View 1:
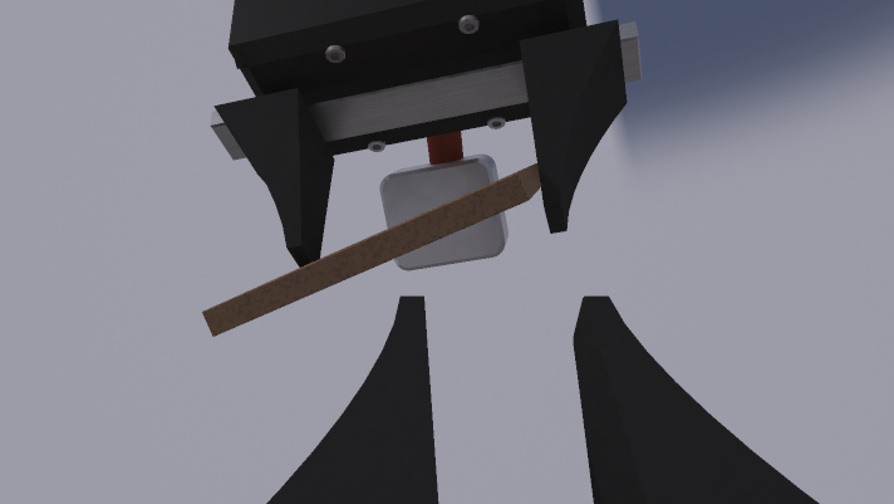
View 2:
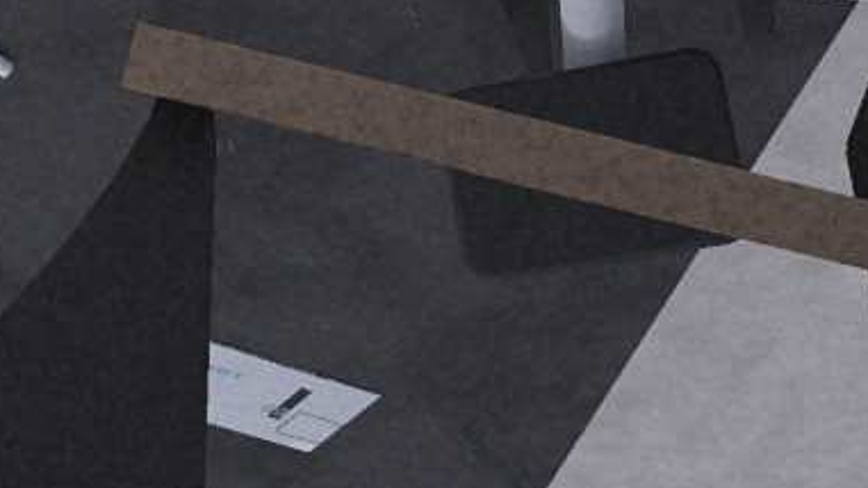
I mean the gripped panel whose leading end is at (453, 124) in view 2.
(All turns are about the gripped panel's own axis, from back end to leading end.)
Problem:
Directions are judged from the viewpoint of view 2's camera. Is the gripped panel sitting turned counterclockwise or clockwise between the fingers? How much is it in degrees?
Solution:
14° clockwise
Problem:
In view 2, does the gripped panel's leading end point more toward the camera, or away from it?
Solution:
Away
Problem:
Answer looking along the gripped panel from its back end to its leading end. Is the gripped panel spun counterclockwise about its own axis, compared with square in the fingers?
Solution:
No
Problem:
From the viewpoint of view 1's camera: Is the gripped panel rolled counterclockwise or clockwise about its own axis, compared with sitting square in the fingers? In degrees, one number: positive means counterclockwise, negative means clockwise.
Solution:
+14
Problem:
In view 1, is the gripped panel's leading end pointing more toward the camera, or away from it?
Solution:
Toward
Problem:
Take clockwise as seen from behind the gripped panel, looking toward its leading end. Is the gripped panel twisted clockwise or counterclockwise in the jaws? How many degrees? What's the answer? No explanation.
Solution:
14° clockwise
